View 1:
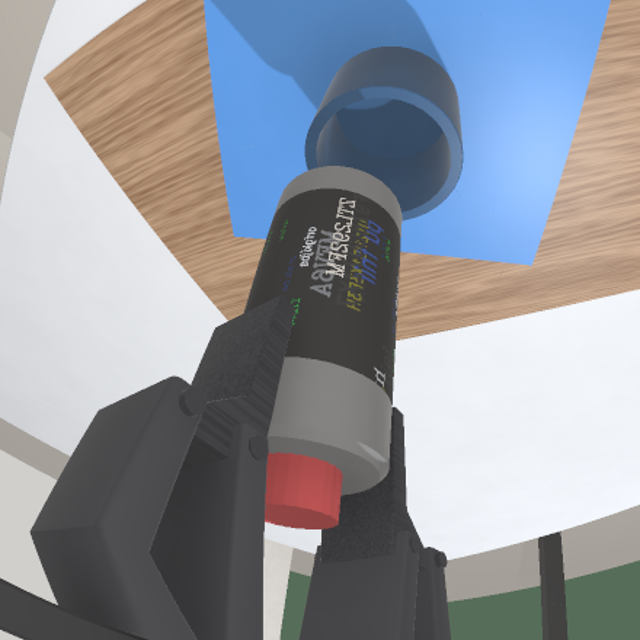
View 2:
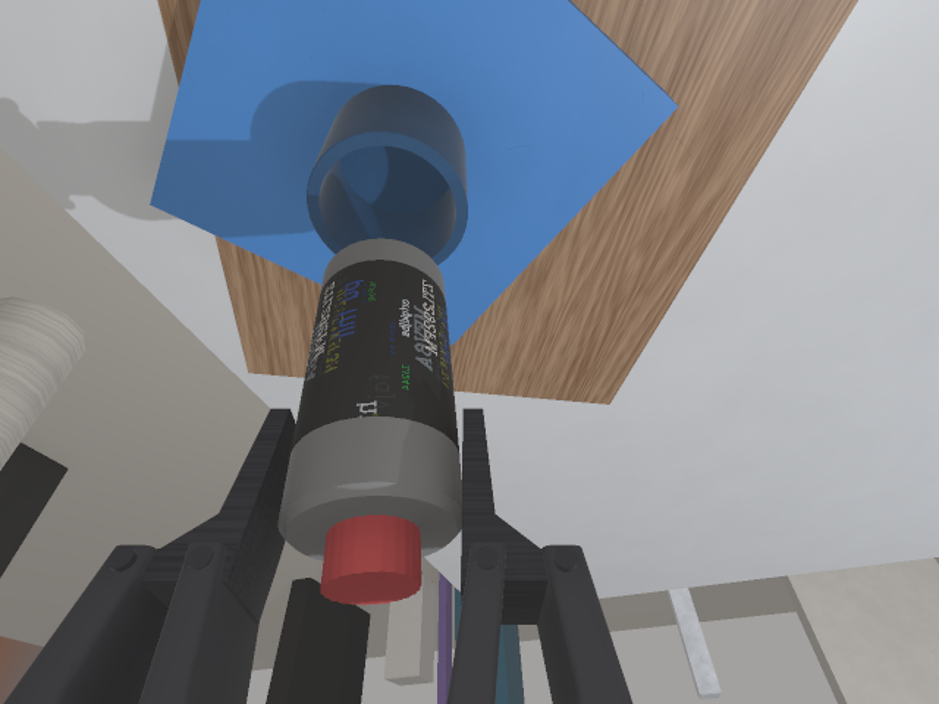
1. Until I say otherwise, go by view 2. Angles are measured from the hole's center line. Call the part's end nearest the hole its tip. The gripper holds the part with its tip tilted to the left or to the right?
The tip is tilted to the left.
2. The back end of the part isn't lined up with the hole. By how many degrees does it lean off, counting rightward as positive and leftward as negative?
+4°
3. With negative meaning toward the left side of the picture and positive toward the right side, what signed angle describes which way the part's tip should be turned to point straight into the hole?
+4°
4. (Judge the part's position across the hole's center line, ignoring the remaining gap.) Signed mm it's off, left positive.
-3 mm
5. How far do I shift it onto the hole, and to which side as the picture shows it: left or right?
3 mm to the left
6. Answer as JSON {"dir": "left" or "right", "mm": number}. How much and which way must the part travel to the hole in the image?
{"dir": "left", "mm": 3}
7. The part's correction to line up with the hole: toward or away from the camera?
Toward
